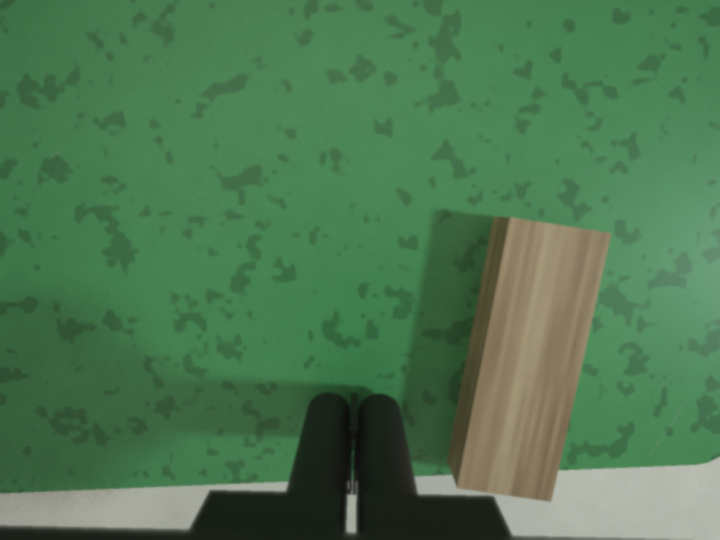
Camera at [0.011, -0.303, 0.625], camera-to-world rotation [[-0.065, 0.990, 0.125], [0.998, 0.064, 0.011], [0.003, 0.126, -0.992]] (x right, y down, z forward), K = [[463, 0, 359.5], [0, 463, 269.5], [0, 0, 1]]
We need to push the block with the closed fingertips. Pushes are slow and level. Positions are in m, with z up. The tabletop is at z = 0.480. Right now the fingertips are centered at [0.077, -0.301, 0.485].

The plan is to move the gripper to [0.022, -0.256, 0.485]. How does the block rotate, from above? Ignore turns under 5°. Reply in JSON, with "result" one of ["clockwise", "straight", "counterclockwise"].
{"result": "clockwise"}
